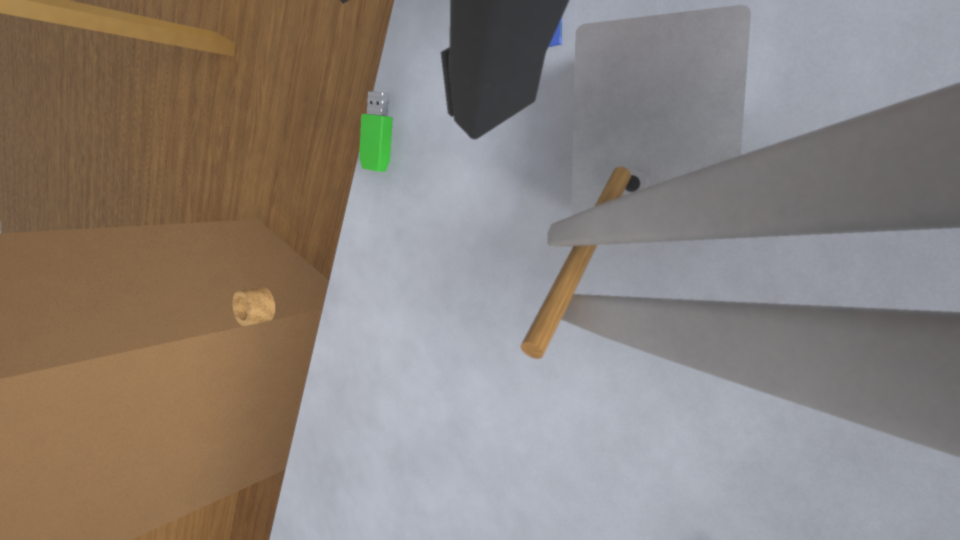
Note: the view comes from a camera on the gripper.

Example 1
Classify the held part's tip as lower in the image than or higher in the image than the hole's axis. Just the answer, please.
Higher
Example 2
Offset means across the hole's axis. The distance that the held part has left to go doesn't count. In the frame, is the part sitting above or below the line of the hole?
Above
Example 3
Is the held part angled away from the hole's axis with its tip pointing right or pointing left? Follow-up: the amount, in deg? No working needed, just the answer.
Right, 7.7°
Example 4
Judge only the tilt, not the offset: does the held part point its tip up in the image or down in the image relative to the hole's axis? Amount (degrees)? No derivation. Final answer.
Up, 33.8°
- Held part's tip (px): [621, 174]
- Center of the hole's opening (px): [631, 183]
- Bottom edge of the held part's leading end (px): [623, 181]
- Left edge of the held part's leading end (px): [612, 173]
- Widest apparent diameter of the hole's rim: 18 px
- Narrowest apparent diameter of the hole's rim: 17 px
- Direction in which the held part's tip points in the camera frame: [0.44, -0.66, 0.60]
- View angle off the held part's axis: 36.8°
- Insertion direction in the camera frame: [0.39, -0.15, 0.91]
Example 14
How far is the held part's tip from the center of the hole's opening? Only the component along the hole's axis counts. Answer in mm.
Hard to tell from nearly end-on: about 9 to 27 mm. A look from the side would help.
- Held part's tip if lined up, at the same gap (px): [621, 183]
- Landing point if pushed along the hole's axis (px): [631, 175]
